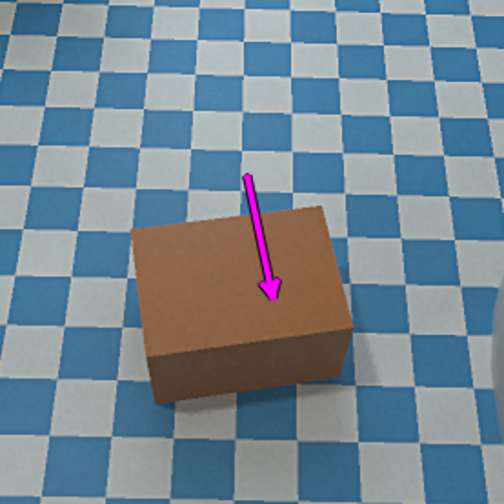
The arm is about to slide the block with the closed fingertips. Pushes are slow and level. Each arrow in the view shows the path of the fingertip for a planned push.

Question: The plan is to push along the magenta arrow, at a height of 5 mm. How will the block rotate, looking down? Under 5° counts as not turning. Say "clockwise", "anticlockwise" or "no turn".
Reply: clockwise
